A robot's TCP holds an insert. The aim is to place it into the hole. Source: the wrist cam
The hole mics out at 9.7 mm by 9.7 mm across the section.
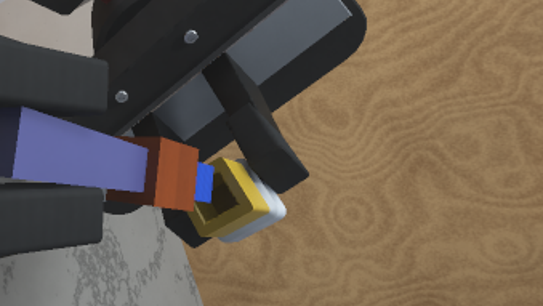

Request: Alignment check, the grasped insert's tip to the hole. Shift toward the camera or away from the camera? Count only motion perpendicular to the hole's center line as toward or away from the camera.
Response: Toward
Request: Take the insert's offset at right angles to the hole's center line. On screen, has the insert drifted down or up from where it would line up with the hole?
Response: Up
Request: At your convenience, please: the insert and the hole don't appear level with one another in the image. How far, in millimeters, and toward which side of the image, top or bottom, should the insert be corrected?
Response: Toward the bottom, 2.9 mm
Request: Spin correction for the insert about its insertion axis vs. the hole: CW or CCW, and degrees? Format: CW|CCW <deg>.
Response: CCW 36
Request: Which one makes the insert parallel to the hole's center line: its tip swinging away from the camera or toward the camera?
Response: Away
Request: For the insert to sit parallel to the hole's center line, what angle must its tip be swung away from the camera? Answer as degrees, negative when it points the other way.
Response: 3
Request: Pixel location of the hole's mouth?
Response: (211, 197)
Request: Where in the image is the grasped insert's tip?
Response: (196, 183)
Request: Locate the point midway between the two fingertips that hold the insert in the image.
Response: (79, 150)
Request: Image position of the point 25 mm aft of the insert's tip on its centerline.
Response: (142, 171)
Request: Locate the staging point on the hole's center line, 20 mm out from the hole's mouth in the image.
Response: (176, 191)
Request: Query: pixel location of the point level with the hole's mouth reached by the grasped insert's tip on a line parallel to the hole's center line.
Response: (203, 184)
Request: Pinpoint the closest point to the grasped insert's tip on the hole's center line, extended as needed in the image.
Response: (204, 195)
